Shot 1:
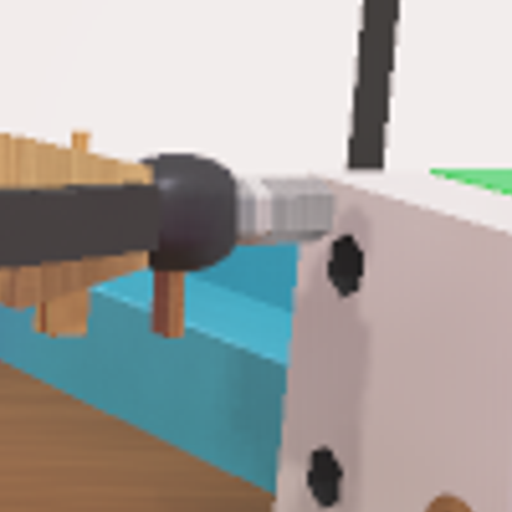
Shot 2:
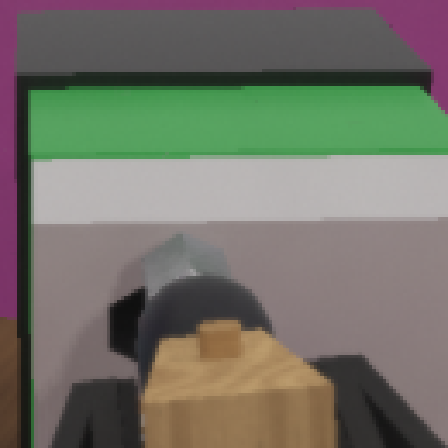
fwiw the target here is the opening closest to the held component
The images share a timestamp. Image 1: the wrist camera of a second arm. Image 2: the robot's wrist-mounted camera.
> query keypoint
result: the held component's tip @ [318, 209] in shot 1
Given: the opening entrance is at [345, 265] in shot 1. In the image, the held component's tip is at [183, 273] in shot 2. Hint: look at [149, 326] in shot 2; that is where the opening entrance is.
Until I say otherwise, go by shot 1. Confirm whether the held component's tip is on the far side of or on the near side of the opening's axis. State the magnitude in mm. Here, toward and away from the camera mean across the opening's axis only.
5 mm to the near side

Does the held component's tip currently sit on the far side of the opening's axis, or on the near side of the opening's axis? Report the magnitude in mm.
5 mm to the near side

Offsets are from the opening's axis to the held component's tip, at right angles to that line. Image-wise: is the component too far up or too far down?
Too far up

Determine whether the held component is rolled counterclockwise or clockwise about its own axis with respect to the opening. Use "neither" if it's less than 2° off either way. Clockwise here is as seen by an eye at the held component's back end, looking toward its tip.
Counterclockwise

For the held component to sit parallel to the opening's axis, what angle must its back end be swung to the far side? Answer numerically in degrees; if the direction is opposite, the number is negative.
0

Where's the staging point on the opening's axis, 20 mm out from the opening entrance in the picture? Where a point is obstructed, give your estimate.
[230, 269]

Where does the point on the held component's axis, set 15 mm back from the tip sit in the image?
[229, 211]

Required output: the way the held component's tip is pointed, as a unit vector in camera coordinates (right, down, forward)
[0.81, -0.02, 0.59]

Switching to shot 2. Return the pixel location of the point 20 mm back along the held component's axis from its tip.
[204, 356]

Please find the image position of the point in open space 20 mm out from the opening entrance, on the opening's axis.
[163, 407]

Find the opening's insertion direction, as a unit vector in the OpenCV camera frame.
[-0.06, -0.22, 0.97]

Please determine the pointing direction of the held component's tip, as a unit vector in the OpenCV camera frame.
[-0.07, -0.24, 0.97]

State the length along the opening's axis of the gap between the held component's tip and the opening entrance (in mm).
8

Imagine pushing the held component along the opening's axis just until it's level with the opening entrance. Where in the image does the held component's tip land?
[177, 247]

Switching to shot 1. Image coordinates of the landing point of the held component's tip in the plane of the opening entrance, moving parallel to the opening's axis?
[363, 208]
